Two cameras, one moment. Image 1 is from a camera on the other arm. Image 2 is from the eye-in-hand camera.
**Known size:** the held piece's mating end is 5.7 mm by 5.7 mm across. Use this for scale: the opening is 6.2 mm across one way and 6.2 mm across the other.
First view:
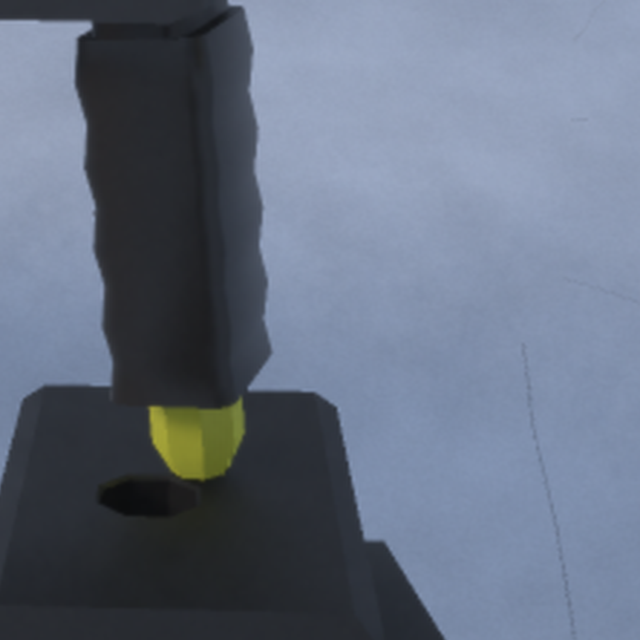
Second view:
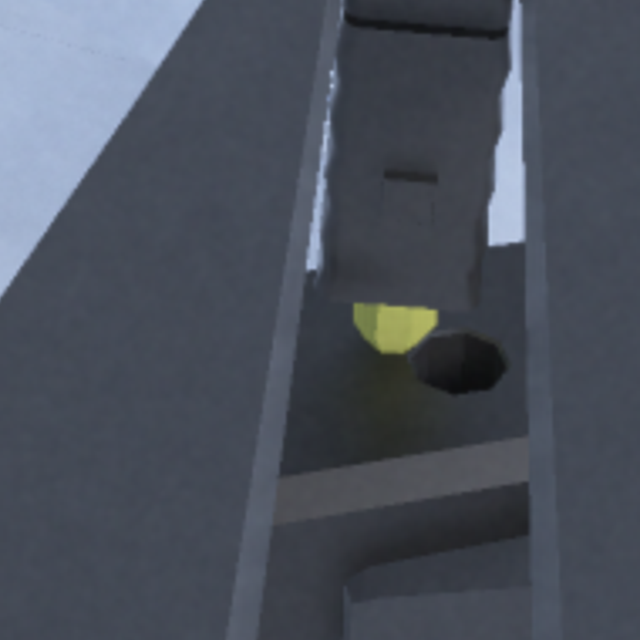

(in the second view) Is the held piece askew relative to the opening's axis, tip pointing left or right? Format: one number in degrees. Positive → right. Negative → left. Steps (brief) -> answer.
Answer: Tip at (392,333)
20 mm back along its center line: (416,108)
If it were straight, that would be at (403,89)
The difference has a component of 14.1 px right
At about 15.4 px/mm, that's 14.1 / 15.4 = 0.9 mm
Its rear end leans asin(0.9 / 20) = 3° that way, so its tip points left
=> -3

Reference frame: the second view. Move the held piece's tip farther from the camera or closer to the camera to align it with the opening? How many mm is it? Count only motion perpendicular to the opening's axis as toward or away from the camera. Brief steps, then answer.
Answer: The second view: tip at (392,333), opening at (459,360)
The first view: tip at (201,467), opening at (149,494)
Let g be the gap along the axis, d the offset away from the second view's camera, and s the offset to the right in the second view
s ≈ -4.7 mm
In the second view it looks 1.5 mm out along the axis: 0.77 g + 0.64 d + 0.01 s = 1.5
In the first view it looks 3.5 mm across the axis (right is positive): 0.95 d - 0.31 s = 3.5
Solving: g = 0.2 mm, d = 2.2 mm
=> closer, 2.2 mm

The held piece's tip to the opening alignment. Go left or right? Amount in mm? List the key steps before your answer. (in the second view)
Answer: Tip at (392,333), opening at (459,360)
Gap along the axis ≈ 0.4 mm
Pushed straight in, it lands at (392,337)
Its miss has a component of 68.1 px left
Scale that way ≈ 14.38 px/mm
Offset = 68.1 / 14.38 = 4.7 mm
=> right, 4.7 mm

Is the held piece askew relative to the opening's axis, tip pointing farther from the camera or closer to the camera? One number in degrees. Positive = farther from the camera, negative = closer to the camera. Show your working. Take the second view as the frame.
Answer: Tip at (392,333)
20 mm back along its center line: (416,108)
If it were straight, that would be at (403,89)
The difference has a component of 16.3 px closer to the camera
At about 8.28 px/mm, that's 16.3 / 8.28 = 2.0 mm
Its rear end leans asin(2.0 / 20) = 6° that way, so its tip points farther from the camera
=> 6
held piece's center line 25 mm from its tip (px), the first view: (168,87)
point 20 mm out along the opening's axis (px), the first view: (153,188)
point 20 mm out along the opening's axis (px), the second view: (475,115)
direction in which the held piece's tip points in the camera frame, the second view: [-0.10, 0.84, 0.52]
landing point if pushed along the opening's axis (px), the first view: (201,472)
